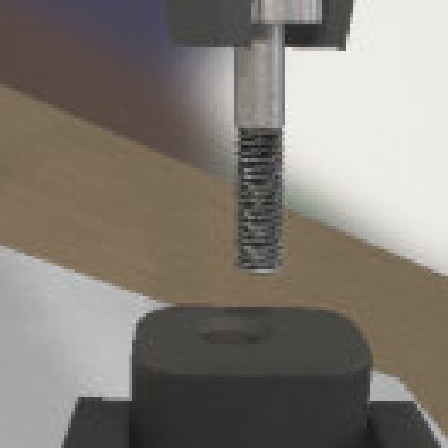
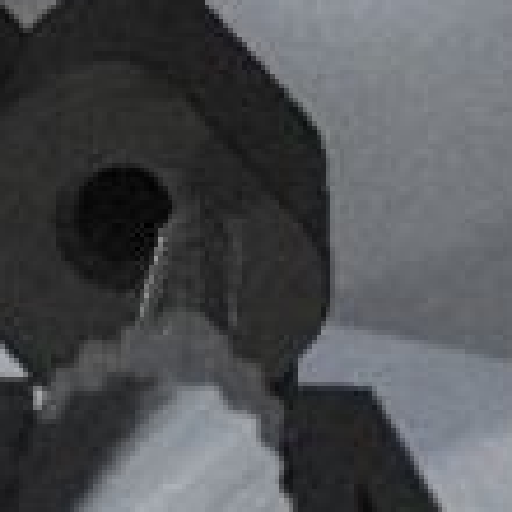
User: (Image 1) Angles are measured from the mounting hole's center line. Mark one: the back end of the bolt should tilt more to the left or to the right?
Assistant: right

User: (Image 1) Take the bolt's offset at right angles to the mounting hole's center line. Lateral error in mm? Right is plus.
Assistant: 3.0 mm

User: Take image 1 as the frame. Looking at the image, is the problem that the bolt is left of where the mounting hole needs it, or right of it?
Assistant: It's right of it.

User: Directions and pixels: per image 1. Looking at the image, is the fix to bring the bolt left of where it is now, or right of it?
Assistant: The fix is to bring it left.

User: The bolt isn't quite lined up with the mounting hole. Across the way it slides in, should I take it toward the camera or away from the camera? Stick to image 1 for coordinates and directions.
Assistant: toward
